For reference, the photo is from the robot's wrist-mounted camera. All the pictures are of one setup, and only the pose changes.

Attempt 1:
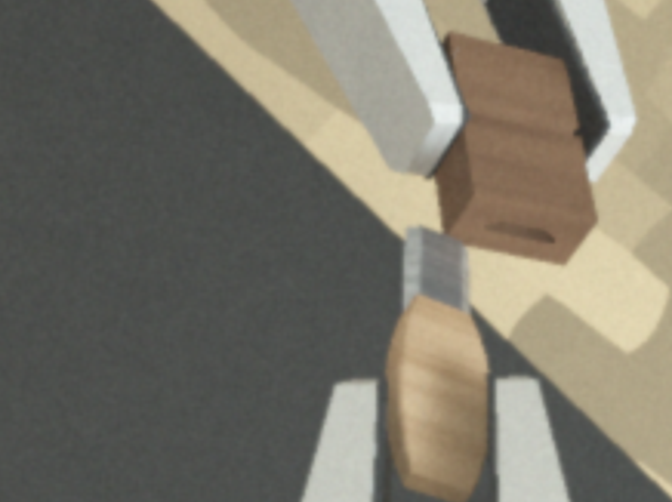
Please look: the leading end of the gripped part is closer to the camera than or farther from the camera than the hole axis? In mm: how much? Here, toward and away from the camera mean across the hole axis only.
2.1 mm closer
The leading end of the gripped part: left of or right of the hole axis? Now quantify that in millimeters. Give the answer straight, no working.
7.9 mm left
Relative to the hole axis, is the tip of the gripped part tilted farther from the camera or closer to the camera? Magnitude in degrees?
8° farther
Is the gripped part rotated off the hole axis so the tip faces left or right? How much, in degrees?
5° right
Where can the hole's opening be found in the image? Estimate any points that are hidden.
(521, 231)
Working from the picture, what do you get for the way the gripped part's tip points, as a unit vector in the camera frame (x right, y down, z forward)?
[-0.02, -0.72, 0.69]
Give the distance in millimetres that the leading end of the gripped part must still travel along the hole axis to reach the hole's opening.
0.7 mm

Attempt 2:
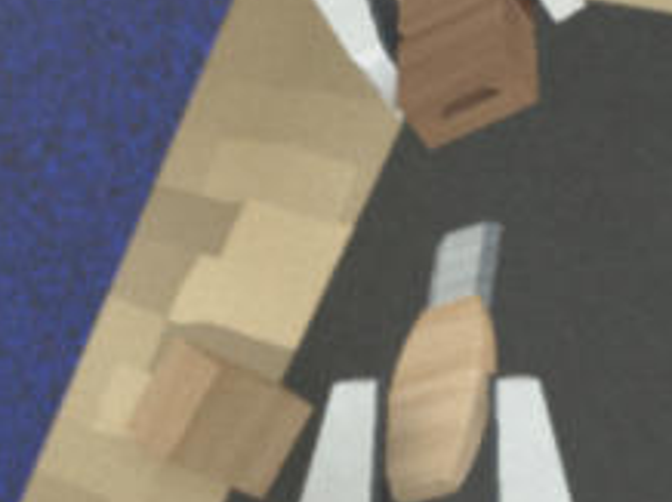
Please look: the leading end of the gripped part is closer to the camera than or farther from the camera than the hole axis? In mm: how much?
2.5 mm closer
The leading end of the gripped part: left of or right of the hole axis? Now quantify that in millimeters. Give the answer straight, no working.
0.0 mm
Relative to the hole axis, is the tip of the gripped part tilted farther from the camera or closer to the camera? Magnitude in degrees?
2° closer
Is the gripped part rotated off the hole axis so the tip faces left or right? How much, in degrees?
7° right
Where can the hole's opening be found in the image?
(466, 102)
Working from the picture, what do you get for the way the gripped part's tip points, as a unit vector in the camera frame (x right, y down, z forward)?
[0.10, -0.74, 0.66]
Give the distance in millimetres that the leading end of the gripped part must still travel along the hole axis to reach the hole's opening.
23.2 mm

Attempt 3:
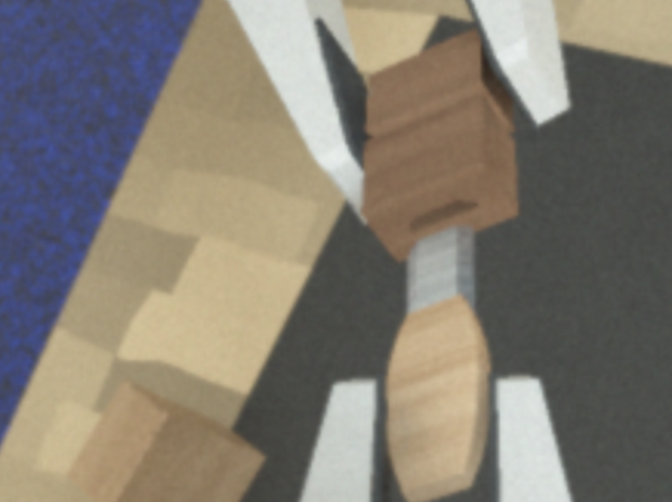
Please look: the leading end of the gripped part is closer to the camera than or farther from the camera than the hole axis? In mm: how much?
0.0 mm
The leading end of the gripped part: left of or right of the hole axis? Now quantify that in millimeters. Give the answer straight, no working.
0.0 mm
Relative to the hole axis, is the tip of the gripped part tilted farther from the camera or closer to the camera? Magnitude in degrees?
0°
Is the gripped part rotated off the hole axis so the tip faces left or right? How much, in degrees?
0°
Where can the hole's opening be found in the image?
(439, 214)
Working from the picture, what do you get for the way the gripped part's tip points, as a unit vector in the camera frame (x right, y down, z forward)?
[-0.02, -0.72, 0.69]
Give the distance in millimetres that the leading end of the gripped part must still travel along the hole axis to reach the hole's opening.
3.2 mm

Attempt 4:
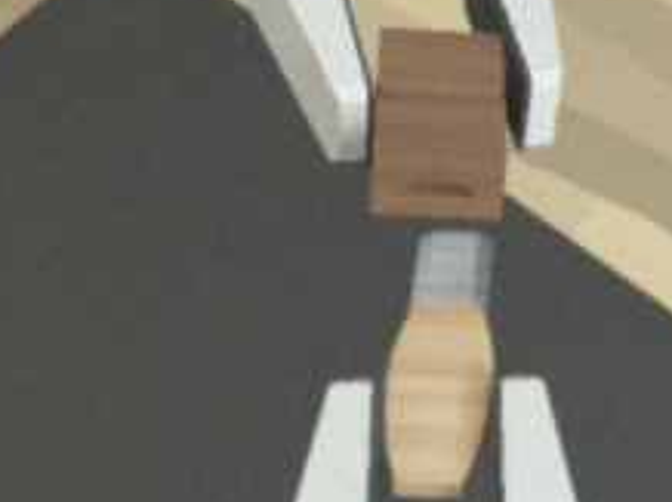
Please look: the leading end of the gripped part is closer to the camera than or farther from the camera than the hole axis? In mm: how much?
2.9 mm closer
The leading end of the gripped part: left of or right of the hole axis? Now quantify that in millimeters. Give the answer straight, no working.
1.8 mm right
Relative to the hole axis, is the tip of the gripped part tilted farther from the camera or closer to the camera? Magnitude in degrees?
0°
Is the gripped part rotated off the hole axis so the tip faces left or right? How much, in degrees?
4° right
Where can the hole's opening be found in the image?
(437, 189)
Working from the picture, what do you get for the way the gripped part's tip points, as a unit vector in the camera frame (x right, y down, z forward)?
[0.06, -0.72, 0.69]
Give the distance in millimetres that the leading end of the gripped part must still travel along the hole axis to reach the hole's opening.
10.1 mm

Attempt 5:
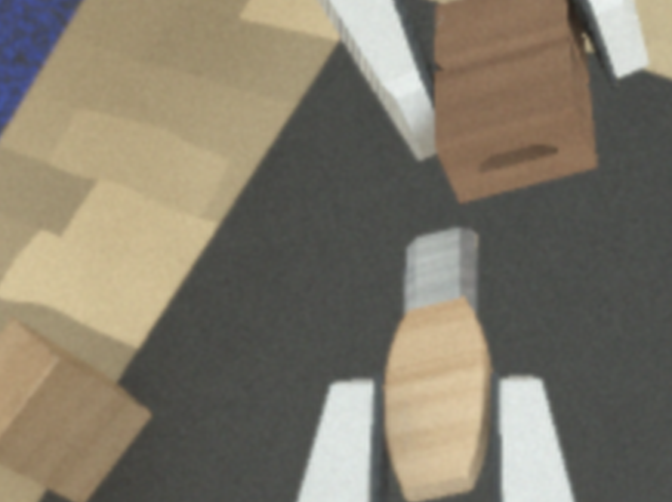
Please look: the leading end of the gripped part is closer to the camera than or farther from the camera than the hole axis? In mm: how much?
9.6 mm farther
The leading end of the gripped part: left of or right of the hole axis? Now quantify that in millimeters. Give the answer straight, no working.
7.3 mm left
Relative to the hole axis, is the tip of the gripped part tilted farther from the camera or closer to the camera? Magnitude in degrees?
0°
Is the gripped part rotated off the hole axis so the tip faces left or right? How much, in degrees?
0°
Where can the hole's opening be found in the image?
(516, 157)
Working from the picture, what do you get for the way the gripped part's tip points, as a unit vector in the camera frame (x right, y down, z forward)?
[-0.02, -0.72, 0.69]
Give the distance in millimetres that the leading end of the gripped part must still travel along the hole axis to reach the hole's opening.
0.2 mm

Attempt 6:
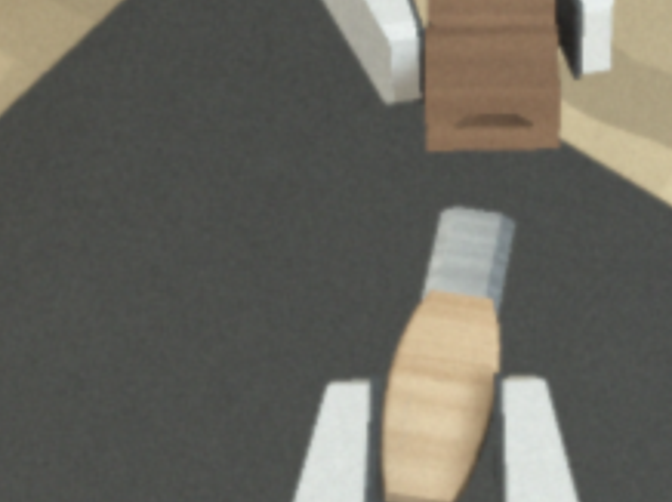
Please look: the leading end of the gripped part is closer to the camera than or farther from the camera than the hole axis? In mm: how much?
0.0 mm
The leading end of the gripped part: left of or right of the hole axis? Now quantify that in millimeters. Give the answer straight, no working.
1.6 mm left
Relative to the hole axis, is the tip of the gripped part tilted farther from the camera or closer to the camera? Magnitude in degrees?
10° closer
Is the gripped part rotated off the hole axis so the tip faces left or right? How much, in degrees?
10° right
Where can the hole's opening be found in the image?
(493, 121)
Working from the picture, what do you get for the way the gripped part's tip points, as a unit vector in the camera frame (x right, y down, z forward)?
[0.15, -0.82, 0.55]
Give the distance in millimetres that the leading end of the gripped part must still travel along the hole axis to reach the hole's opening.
13.8 mm
